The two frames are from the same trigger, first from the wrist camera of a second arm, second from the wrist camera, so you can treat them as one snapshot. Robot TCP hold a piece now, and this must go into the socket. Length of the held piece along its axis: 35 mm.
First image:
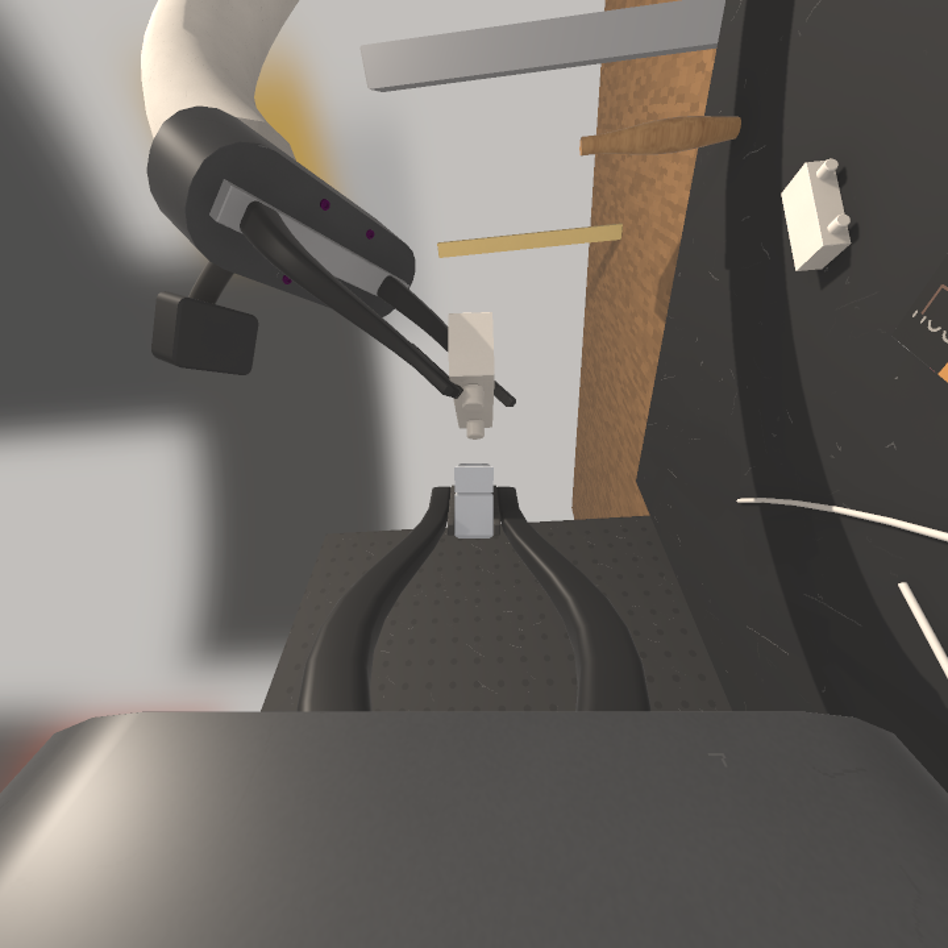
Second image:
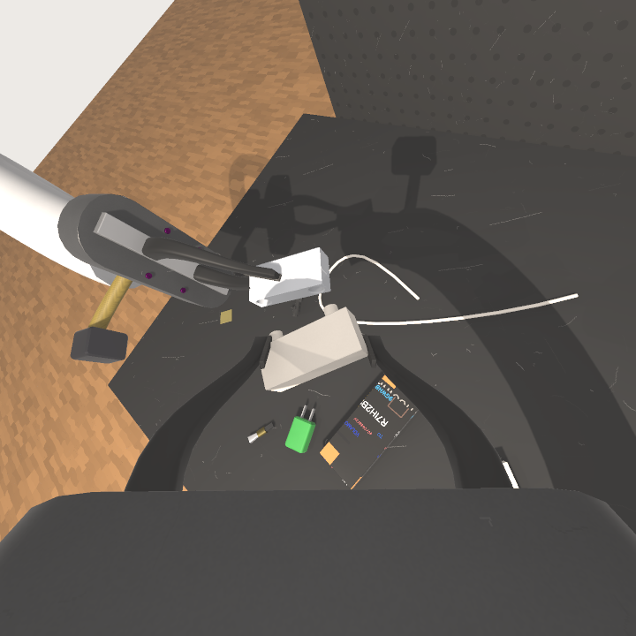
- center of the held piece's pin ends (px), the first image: [474, 423]
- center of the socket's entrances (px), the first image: [473, 464]
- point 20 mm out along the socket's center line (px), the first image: [473, 417]
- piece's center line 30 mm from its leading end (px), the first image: [472, 361]
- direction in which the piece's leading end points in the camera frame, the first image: [0.02, 0.97, -0.22]
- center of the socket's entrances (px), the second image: [289, 296]
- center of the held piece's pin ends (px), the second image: [301, 320]
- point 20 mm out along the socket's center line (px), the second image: [289, 325]
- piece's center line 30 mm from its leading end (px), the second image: [315, 364]
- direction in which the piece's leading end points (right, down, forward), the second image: [-0.28, -0.86, 0.42]
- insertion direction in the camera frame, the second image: [-0.06, -0.95, 0.31]
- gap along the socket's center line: 18.1 mm
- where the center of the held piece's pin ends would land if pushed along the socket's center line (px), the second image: [300, 293]
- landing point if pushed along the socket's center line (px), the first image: [474, 464]
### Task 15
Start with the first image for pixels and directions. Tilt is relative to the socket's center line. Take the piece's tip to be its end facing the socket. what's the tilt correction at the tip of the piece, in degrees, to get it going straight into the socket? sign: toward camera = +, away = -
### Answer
-15.3°
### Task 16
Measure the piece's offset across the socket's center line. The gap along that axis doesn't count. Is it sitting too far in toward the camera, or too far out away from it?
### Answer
Too far out away from it
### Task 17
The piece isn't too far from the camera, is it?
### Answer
Yes, it is.
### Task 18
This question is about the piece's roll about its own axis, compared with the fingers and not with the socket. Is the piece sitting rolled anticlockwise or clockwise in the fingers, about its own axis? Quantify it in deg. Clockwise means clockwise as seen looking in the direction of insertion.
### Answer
anticlockwise, 24.4°
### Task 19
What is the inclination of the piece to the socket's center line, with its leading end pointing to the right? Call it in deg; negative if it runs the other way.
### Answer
+1.3
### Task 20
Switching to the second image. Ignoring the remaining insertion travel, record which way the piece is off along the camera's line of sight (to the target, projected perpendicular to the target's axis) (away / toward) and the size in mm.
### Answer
Toward, 3.9 mm
